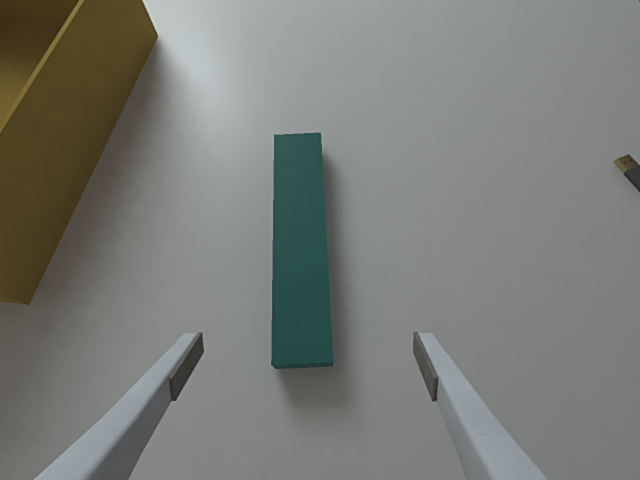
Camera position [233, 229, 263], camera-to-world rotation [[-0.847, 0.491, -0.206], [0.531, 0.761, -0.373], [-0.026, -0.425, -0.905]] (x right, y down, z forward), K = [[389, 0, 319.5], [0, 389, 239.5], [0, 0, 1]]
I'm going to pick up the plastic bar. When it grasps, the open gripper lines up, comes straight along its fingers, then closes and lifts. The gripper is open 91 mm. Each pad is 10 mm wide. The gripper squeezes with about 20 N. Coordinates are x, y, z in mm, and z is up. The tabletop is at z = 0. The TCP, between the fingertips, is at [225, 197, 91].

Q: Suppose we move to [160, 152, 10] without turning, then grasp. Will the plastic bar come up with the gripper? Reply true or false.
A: false

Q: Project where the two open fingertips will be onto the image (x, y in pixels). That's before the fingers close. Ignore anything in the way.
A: [294, 259] and [424, 258]

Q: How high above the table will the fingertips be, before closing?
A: 10 mm

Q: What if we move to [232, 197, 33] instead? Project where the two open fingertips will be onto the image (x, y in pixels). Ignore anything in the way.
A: [221, 368] and [382, 368]

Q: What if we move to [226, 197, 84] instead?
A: [205, 347] and [406, 346]

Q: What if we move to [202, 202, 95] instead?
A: [252, 322] and [464, 321]

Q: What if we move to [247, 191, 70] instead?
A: [169, 365] and [359, 365]

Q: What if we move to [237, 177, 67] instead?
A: [179, 330] and [359, 330]

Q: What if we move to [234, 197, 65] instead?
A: [201, 362] and [387, 362]

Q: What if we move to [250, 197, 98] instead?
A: [142, 372] and [366, 372]

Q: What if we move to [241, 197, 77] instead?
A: [180, 366] and [378, 366]
